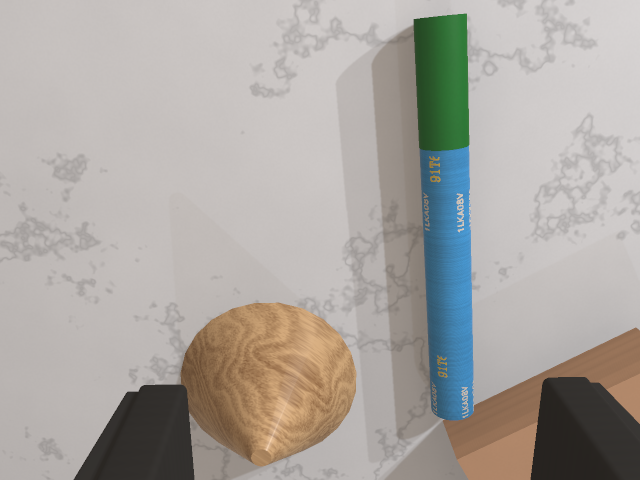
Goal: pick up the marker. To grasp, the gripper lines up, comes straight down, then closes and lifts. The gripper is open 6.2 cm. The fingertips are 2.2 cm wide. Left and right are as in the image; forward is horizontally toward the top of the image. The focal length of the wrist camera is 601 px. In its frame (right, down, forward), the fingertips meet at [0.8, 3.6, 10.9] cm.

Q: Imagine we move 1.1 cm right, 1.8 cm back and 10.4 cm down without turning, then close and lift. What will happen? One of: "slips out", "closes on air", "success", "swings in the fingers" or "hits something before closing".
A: hits something before closing

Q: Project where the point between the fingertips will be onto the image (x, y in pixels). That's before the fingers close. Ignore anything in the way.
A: [366, 297]

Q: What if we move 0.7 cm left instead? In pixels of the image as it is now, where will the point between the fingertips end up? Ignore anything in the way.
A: [326, 441]

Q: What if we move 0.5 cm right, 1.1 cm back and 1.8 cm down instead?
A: [376, 429]
